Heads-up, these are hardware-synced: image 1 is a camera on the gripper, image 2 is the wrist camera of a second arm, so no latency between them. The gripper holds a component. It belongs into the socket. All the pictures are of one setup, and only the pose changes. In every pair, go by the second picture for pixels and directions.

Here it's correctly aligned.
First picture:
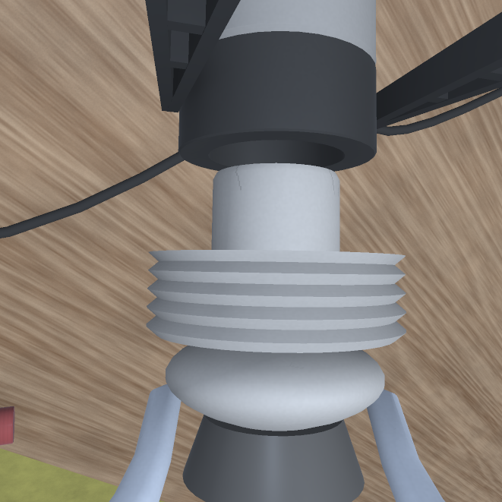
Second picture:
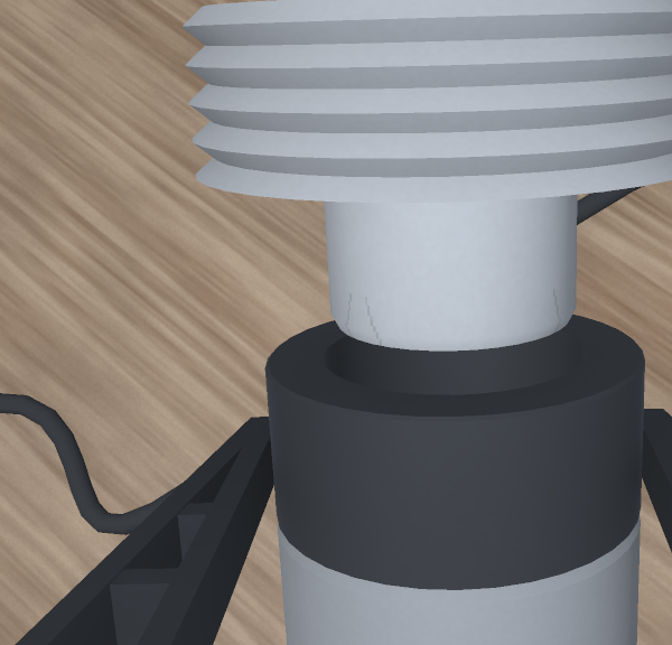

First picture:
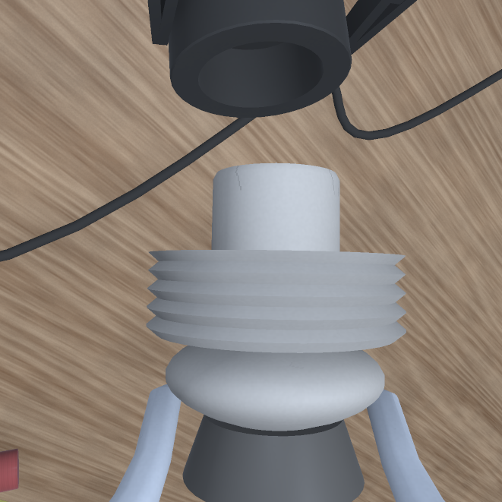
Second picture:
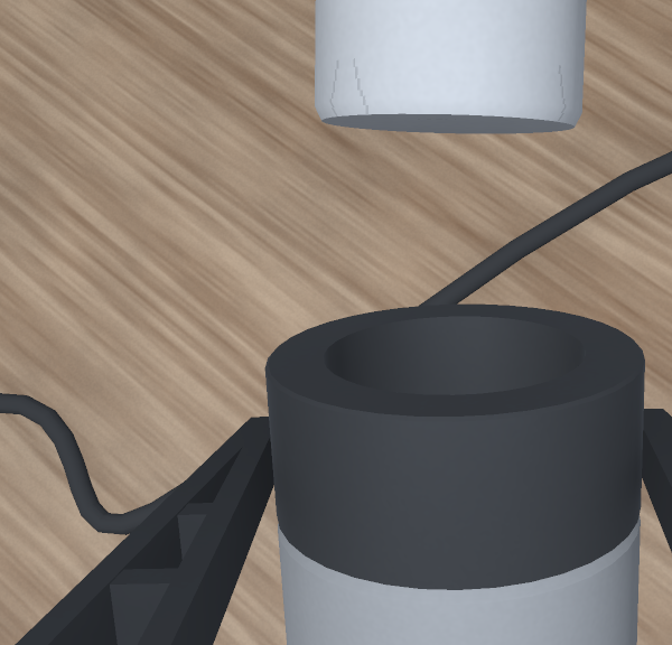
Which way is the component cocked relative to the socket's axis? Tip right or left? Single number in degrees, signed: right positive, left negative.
-3
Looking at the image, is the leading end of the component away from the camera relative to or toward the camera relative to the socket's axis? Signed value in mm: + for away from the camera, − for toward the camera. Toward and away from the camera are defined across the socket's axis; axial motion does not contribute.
-4

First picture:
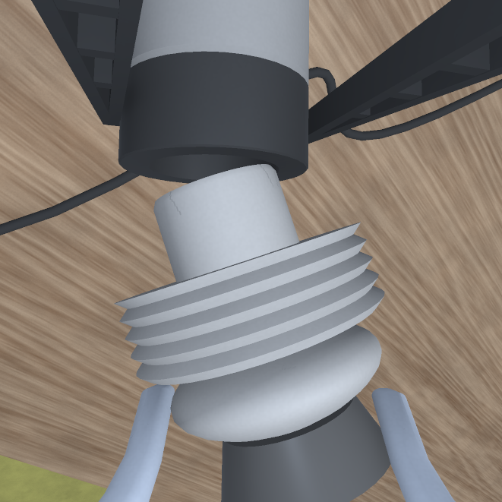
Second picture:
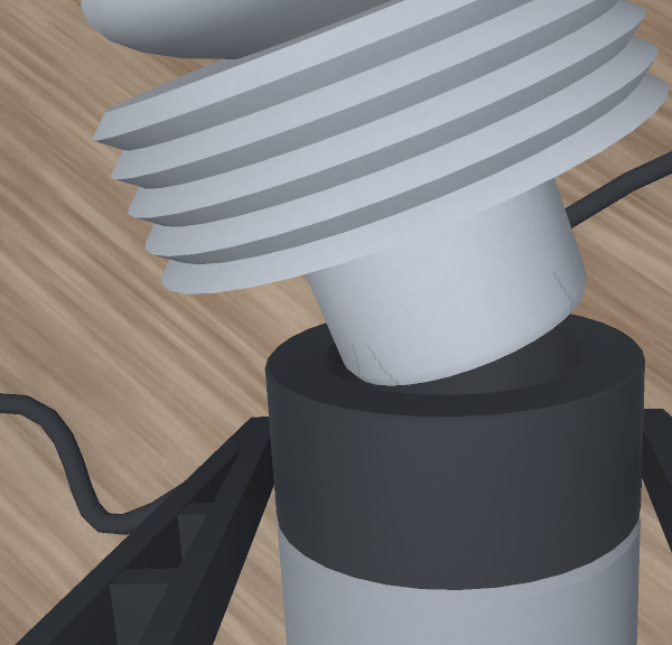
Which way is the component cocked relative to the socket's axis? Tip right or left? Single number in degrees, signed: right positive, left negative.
19
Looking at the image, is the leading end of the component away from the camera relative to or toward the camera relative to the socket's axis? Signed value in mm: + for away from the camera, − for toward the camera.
-6

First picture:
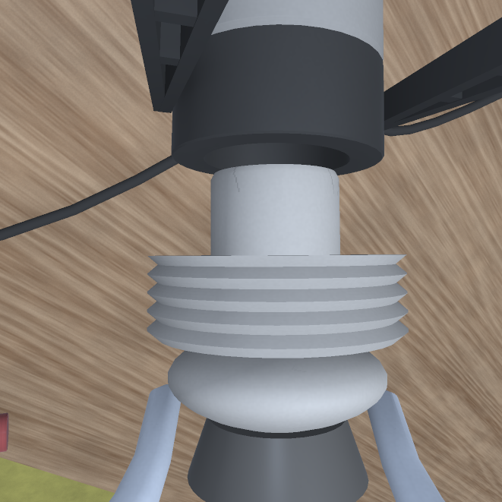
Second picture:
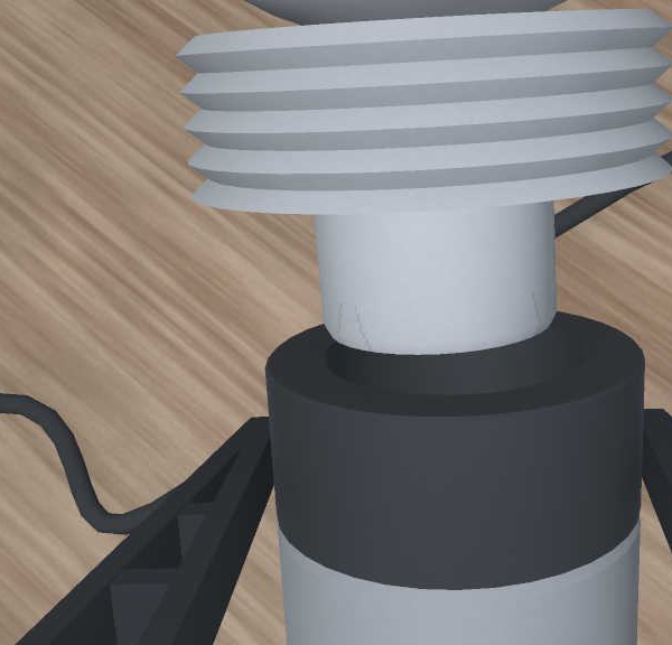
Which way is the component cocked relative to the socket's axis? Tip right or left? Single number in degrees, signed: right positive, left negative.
2
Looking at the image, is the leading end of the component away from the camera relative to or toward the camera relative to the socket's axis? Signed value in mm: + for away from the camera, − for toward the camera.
6

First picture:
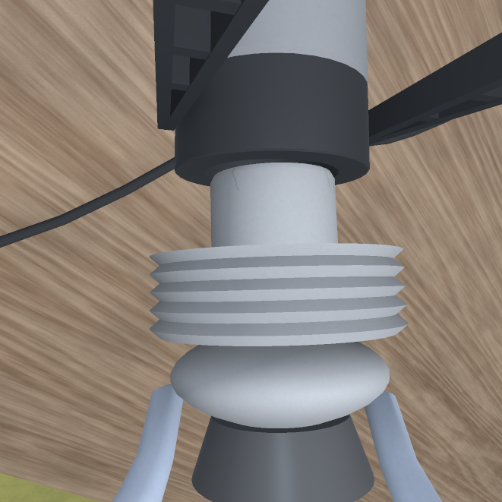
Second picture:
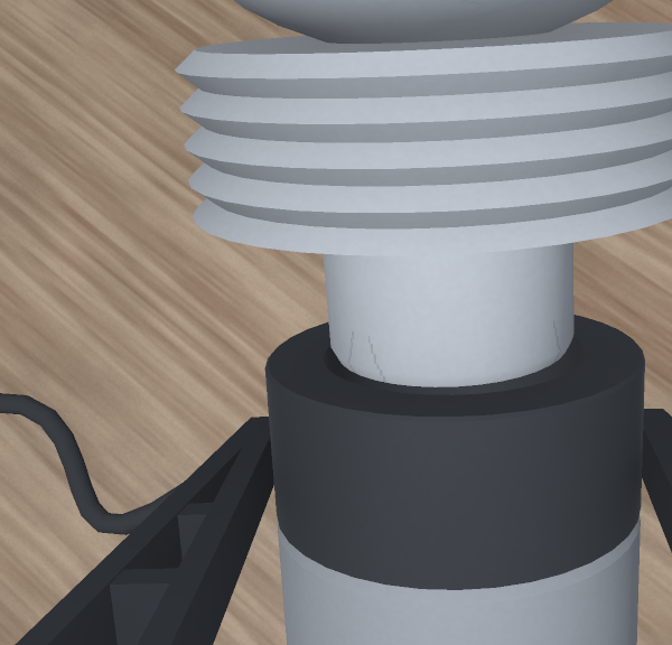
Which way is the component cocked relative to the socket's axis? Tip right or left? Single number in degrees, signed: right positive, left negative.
1
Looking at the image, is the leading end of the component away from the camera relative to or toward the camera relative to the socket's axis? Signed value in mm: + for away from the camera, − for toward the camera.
0

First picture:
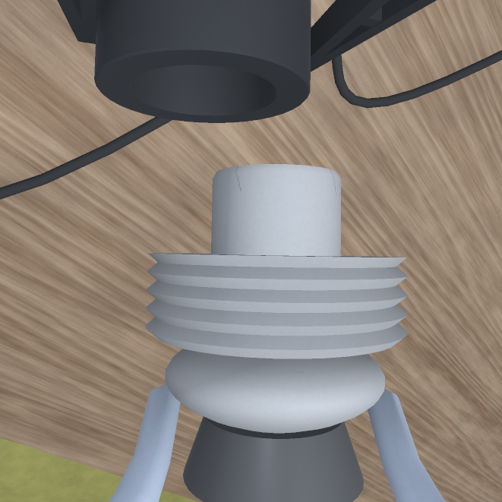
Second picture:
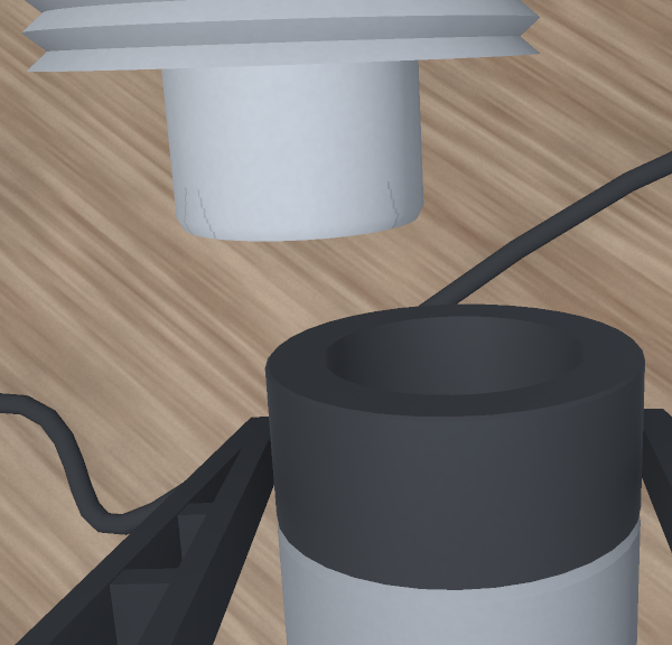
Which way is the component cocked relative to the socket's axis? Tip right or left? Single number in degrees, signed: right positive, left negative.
0
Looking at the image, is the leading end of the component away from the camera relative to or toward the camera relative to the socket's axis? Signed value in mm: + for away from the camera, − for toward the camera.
4
